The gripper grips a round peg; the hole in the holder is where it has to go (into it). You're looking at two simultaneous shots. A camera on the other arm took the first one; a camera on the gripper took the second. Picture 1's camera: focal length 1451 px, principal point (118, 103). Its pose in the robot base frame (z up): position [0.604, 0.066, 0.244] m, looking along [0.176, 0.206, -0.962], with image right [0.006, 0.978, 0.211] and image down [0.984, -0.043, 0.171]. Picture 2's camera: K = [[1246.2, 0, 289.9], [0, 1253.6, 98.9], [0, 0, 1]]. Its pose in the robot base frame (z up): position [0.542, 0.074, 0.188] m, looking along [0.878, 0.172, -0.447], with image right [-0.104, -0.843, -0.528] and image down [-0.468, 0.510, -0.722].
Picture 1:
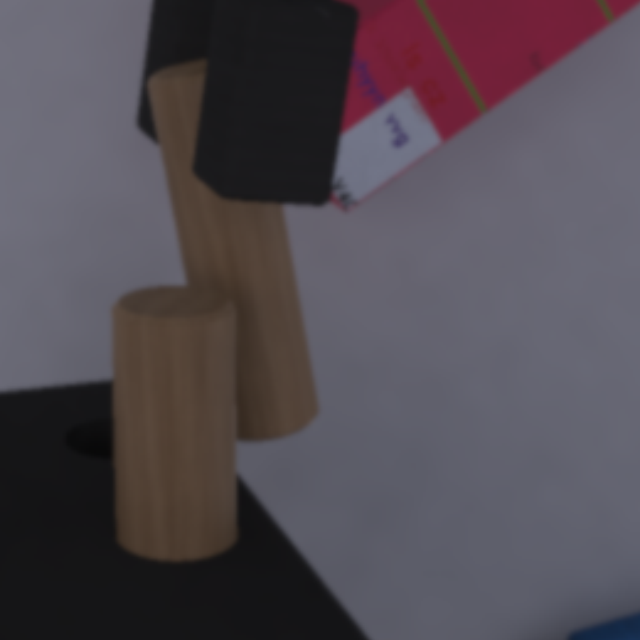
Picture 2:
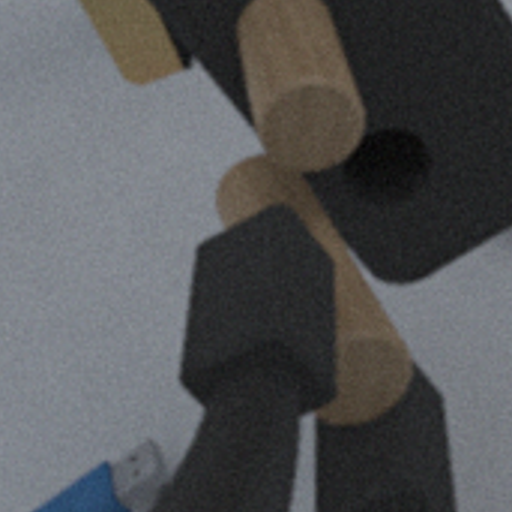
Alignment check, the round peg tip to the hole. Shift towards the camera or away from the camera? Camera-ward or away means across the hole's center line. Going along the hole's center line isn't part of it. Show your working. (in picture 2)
Picture 2: leading end at (258, 192), hole at (387, 168)
Picture 1: leading end at (267, 421), hole at (117, 437)
Let g be the gap along the axis, d the offset away from picture 2's camera, and s the offset to the right in picture 2
s ≈ -14.4 mm
In picture 2 it looks -2.3 mm out along the axis: 0.55 g + 0.83 d + 0.08 s = -2.3
In picture 1 it looks 1.1 mm out along the axis: 0.92 g + 0.38 d + 0.04 s = 1.1
Solving: g = 3.3 mm, d = -3.6 mm
Answer: Away

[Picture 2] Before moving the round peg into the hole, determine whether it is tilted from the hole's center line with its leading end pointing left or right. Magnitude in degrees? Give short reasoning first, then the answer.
Leading end at (258, 192)
30 mm back along its center line: (346, 354)
If it were straight, that would be at (292, 377)
The difference has a component of 57.0 px right
At about 11.37 px/mm, that's 57.0 / 11.37 = 5.0 mm
Its tail end leans asin(5.0 / 30) = 10° that way, so its leading end points left
Answer: Left, 10 deg

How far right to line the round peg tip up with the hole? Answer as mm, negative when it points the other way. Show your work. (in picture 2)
Leading end at (258, 192), hole at (387, 168)
Gap along the axis ≈ 3.4 mm
Pushed straight in, it lands at (255, 175)
Its miss has a component of 129.1 px left
Scale that way ≈ 8.94 px/mm
Offset = 129.1 / 8.94 = 14.4 mm
Answer: 14.4
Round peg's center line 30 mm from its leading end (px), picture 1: (208, 108)
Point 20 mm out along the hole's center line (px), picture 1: (112, 236)
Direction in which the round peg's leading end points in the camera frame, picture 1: [0.19, 0.97, 0.16]
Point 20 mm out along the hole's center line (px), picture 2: (425, 274)
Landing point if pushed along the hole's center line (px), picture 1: (267, 456)
